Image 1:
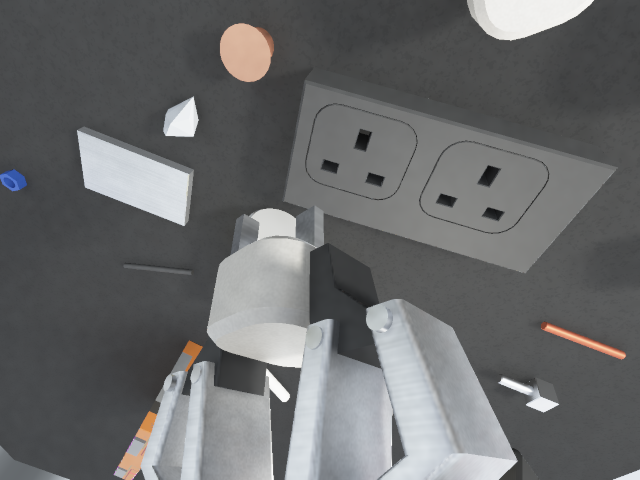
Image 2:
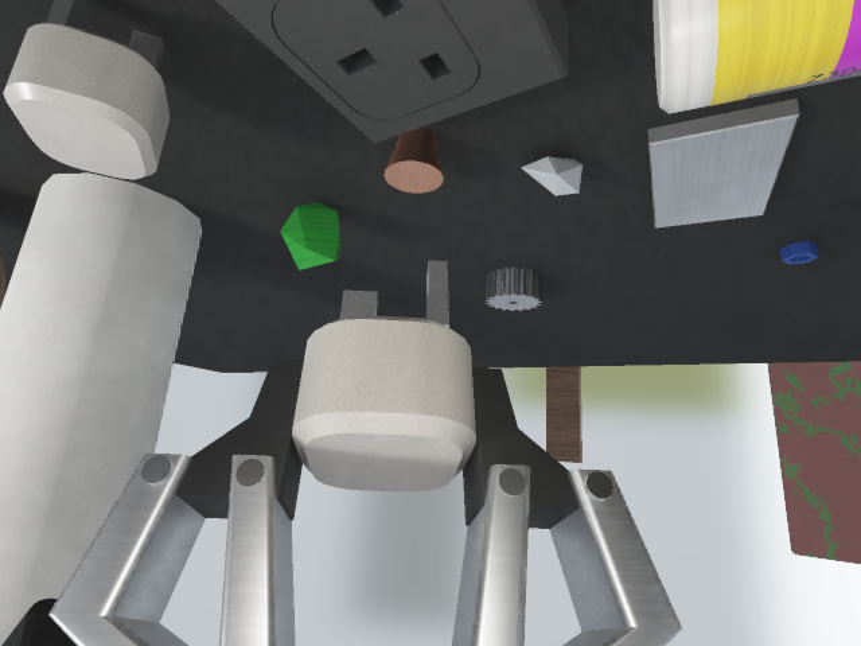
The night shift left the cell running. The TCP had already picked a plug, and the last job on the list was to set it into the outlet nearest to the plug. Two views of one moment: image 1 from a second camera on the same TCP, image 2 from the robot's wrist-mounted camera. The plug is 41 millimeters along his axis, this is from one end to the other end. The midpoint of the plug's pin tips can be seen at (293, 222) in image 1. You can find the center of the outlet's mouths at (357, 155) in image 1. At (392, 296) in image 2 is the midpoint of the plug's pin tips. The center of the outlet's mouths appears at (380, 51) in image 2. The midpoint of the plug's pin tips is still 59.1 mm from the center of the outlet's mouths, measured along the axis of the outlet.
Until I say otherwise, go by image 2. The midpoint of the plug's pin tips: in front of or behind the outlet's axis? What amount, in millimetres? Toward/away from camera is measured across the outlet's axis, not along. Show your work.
Image 2: leading end at (392, 296), outlet at (380, 51)
Image 1: leading end at (293, 222), outlet at (357, 155)
Let g be the gap along the axis, d the offset away from image 2's camera, and s the offset to the right in image 2
s ≈ 9.3 mm
In image 2 it looks 50.7 mm out along the axis: 0.72 g + 0.69 d - 0.03 s = 50.7
In image 1 it looks 25.3 mm out along the axis: 0.45 g - 0.61 d + 0.65 s = 25.3
Solving: g = 59.2 mm, d = 12.1 mm
So: behind, 12.1 mm
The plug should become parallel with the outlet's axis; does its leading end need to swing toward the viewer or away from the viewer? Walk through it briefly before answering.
If it were straight, the plug would be seen about 73° from end-on
It's seen about 53° from end-on
Its tail end leans 73 - 53 = 20° toward the viewer, so its leading end points away from the viewer
So: toward
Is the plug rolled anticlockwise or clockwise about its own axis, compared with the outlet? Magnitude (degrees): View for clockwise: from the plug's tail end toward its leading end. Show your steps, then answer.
Across its leading end, its midline runs from (344, 293) to (439, 298)
Matched to the outlet, that would run from (354, 310) to (433, 280)
So it's rolled about 36° clockwise
So: clockwise, 36 degrees
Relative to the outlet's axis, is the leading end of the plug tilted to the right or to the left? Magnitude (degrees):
left, 1 degree
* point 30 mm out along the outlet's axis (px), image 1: (349, 190)
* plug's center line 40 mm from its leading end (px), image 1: (287, 345)
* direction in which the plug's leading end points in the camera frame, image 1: [0.02, -0.81, 0.58]
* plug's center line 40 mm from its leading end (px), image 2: (383, 462)
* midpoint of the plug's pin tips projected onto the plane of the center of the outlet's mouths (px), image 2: (412, 90)
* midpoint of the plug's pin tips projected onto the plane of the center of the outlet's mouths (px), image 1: (326, 145)
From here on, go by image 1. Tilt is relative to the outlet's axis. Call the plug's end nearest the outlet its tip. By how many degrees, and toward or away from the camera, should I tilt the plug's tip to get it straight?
13 degrees, away from the camera.
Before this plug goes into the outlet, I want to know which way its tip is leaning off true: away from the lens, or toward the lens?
Toward the lens
